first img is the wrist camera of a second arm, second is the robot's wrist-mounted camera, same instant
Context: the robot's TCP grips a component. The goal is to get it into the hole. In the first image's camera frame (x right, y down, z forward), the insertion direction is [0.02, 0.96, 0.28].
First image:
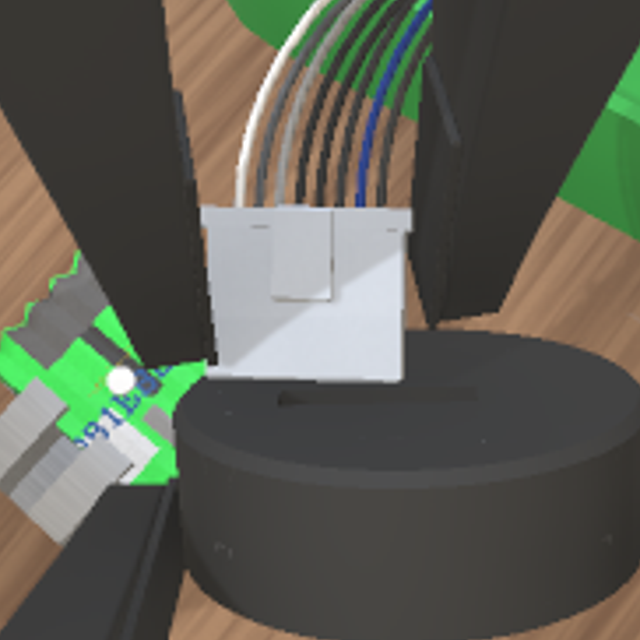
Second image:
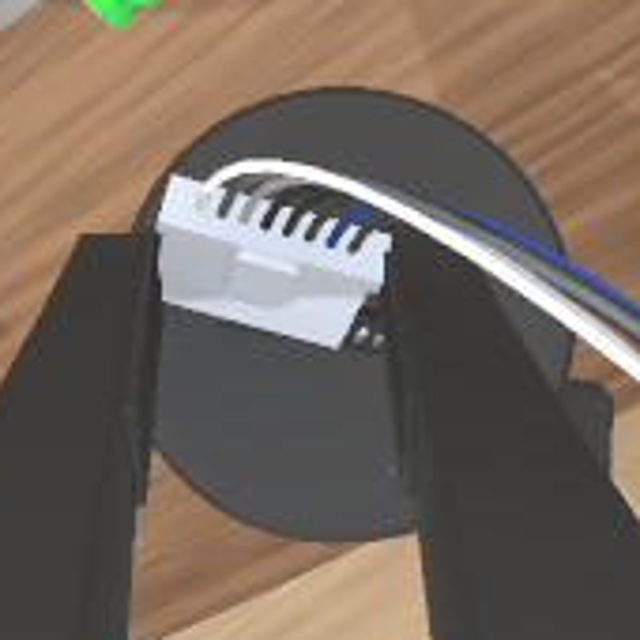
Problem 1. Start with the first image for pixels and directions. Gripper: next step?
Tilt the component's tail end 4 degrees left and 15 degrees closer to the camera, pivoting on its leading end. Roll it 5 degrees counterclockwise, as seen from its tail end. Shift the component 7 mm right. Then slide it straight in.
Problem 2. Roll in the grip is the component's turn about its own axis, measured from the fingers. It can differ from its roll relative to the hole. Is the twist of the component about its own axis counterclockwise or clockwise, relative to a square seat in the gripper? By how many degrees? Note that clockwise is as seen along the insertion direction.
14 degrees clockwise
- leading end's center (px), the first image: [304, 379]
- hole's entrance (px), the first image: [377, 395]
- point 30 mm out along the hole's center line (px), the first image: [368, 86]
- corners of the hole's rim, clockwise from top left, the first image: [281, 390], [475, 385], [477, 401], [276, 405]
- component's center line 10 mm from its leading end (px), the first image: [307, 276]
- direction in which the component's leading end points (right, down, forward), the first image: [-0.02, 1.00, 0.02]
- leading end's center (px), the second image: [248, 304]
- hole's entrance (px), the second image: [316, 320]
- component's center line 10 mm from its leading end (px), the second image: [264, 260]
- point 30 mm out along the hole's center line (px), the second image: [355, 261]
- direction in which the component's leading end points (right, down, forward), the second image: [-0.19, 0.54, 0.82]
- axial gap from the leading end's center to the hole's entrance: 2 mm
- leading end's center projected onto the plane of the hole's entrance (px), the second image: [247, 307]
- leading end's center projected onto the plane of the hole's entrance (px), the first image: [305, 397]
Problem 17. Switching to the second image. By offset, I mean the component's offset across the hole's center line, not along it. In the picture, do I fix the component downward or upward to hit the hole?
Fix it downward in the picture.
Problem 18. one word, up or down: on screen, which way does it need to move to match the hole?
down
